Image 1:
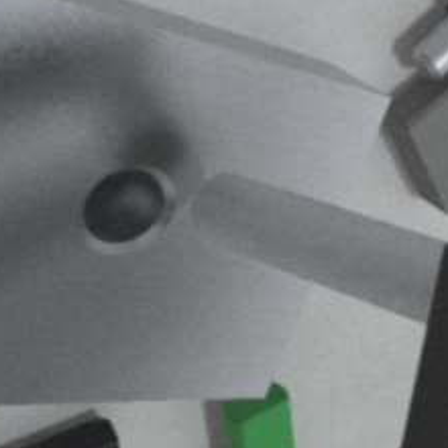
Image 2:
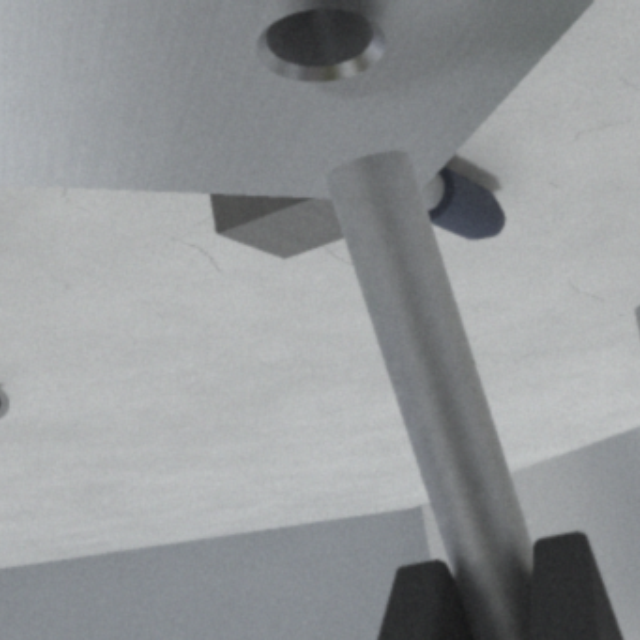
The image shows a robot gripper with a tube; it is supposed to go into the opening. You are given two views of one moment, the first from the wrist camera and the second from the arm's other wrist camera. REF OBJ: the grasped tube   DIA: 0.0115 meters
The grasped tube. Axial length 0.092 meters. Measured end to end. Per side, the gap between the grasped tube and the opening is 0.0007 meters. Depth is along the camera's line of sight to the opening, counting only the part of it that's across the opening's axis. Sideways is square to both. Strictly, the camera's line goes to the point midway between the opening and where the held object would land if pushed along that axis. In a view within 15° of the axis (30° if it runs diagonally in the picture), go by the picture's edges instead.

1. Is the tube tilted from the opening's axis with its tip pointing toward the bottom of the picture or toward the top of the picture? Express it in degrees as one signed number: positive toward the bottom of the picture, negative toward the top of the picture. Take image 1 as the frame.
+13
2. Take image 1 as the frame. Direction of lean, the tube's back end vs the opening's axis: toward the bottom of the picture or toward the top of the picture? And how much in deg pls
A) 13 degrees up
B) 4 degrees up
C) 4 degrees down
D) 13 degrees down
A
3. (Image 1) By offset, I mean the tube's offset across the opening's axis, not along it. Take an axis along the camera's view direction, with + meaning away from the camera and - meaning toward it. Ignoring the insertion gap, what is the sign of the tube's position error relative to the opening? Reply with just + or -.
+
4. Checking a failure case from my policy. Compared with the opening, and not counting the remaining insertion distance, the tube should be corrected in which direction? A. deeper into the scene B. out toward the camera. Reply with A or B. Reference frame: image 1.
B
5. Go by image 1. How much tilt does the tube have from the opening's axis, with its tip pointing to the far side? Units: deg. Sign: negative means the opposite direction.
0
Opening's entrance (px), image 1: (128, 210)
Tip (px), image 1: (221, 207)
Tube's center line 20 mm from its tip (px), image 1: (311, 239)
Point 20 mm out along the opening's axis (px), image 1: (190, 266)
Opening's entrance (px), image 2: (322, 47)
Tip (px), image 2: (367, 167)
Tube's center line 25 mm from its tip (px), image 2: (426, 351)
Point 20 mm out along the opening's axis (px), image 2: (349, 203)
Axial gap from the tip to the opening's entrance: 11.4 mm
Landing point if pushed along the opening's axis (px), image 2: (353, 86)
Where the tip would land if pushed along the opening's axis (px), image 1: (186, 179)
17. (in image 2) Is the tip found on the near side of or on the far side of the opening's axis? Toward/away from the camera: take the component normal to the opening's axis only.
Far side
